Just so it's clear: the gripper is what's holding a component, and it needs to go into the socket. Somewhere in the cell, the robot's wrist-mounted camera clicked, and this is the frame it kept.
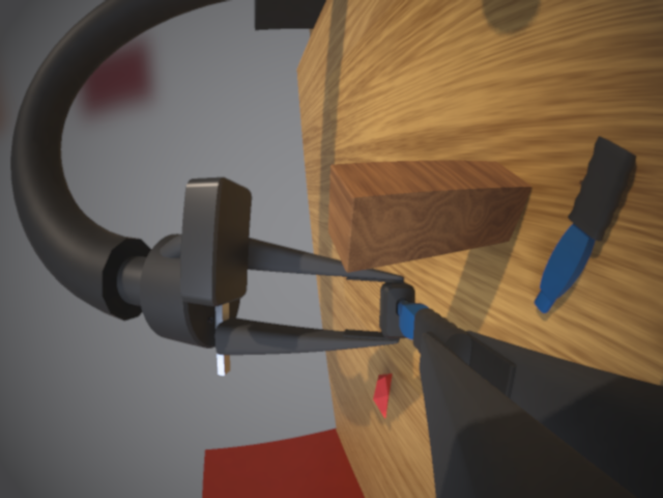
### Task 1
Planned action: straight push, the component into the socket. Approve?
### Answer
Yes. It's lined up and straight, so guide it straight in.
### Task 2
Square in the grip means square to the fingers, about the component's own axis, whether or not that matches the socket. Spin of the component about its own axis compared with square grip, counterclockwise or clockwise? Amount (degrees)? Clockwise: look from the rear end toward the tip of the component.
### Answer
0°
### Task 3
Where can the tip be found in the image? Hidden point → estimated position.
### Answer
(402, 308)
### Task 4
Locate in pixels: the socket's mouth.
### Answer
(402, 307)
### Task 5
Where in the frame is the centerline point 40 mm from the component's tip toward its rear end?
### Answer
(421, 325)
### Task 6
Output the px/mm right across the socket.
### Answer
1.7
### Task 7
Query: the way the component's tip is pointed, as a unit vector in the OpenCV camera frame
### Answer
[0.01, 0.00, 1.00]
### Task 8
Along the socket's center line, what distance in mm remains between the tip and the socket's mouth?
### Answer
2.7 mm
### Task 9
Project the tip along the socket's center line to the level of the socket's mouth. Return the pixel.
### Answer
(402, 307)
